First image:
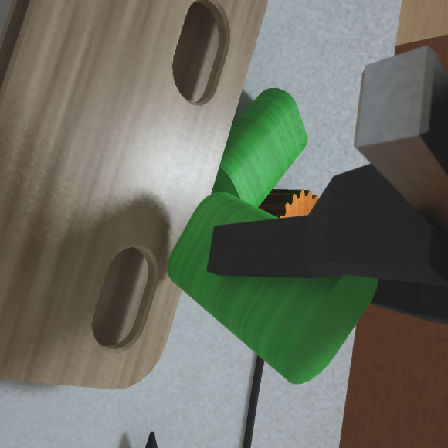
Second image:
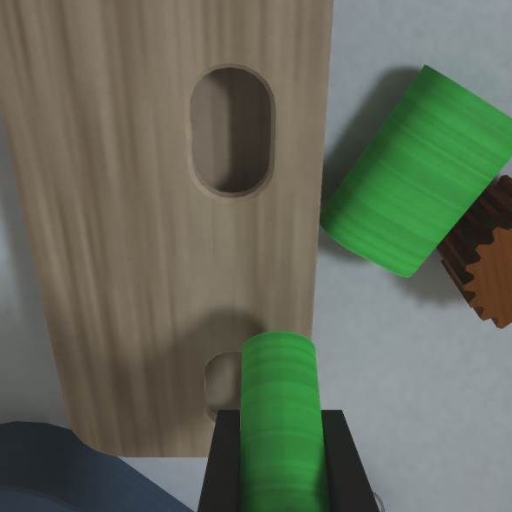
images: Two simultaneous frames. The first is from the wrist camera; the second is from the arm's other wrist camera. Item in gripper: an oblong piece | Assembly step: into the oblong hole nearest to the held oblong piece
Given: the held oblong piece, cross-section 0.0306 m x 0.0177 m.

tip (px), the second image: (277,364)
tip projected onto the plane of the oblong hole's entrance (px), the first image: (175,236)
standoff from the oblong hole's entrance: 12 mm
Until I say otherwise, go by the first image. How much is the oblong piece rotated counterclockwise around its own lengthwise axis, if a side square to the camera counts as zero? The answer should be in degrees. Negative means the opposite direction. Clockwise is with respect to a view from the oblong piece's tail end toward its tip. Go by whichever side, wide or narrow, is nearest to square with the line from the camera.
+6
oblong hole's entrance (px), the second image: (235,394)
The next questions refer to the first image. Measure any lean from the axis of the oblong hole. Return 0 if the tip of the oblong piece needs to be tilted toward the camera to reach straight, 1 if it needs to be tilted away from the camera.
0
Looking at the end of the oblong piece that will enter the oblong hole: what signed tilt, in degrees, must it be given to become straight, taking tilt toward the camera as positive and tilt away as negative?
2°
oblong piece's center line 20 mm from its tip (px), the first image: (249,271)
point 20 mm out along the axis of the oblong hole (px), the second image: (233,455)
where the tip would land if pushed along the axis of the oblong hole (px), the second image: (275,332)
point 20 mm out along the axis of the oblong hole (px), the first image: (172,315)
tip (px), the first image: (203,240)
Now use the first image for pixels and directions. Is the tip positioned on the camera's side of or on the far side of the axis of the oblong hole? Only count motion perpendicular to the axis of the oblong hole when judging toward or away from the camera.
far side
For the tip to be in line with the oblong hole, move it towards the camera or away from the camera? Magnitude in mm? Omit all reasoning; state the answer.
13 mm towards
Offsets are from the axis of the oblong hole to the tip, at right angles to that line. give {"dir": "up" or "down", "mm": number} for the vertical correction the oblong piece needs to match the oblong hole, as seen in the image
{"dir": "down", "mm": 22}
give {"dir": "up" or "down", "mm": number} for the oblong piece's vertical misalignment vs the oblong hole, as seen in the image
{"dir": "up", "mm": 22}
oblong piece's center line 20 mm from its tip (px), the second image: (280,447)
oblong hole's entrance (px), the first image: (126,299)
